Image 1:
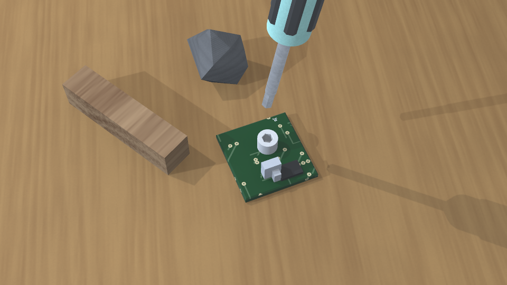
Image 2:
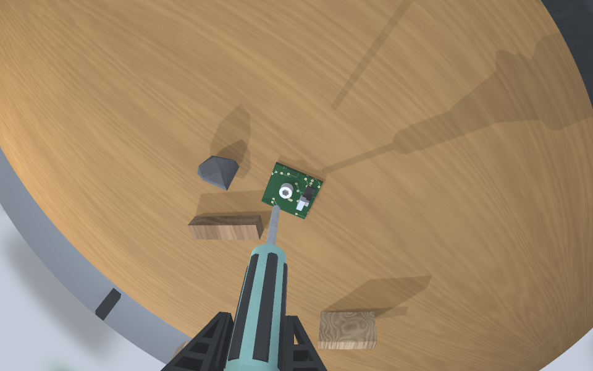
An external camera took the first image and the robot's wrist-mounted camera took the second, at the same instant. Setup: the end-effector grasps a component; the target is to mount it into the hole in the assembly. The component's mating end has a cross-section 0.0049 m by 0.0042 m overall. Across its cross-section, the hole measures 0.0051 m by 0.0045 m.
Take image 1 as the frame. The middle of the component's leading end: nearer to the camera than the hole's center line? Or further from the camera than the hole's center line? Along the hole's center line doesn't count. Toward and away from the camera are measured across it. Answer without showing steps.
Further
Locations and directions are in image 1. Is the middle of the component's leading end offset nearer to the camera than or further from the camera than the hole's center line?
Further
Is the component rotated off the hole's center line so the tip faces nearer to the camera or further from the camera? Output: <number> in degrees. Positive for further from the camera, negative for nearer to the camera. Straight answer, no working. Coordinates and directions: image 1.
3
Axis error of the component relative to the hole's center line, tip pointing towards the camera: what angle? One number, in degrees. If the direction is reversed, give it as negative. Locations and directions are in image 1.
-3
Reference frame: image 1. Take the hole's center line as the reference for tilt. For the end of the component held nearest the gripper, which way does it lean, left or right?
right
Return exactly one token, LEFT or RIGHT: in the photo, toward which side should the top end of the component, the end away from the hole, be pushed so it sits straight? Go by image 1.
LEFT
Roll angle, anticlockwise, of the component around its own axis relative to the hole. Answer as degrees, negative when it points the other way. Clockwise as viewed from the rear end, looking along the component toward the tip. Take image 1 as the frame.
22
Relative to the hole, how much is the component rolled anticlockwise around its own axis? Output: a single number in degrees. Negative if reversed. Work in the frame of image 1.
22
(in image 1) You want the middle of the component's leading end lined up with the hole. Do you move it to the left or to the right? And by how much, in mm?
Right, 1 mm
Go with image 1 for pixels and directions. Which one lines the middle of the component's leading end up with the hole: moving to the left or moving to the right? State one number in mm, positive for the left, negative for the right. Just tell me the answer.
-1
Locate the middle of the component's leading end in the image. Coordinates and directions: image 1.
[267, 104]
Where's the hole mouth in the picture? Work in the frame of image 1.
[267, 137]
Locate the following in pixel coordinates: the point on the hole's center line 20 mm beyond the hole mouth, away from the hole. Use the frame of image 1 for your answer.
[268, 112]
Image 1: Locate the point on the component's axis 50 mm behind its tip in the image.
[288, 30]
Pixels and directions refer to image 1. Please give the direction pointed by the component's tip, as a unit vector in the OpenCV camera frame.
[-0.14, 0.49, 0.86]
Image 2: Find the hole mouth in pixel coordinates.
[285, 192]
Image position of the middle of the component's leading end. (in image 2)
[276, 207]
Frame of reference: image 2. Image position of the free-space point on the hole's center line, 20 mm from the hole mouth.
[280, 206]
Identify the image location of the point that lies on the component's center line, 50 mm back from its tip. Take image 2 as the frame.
[268, 256]
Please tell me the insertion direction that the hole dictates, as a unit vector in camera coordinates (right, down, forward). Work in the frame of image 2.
[0.13, -0.43, 0.90]
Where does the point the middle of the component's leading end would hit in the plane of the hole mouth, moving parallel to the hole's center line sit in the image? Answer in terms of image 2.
[282, 191]
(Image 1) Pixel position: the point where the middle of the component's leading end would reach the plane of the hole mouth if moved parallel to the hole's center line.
[265, 134]
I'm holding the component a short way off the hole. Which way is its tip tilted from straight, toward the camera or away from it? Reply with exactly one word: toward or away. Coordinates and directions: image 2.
away
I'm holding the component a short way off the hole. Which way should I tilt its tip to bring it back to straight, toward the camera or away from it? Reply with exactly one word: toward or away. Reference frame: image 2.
toward
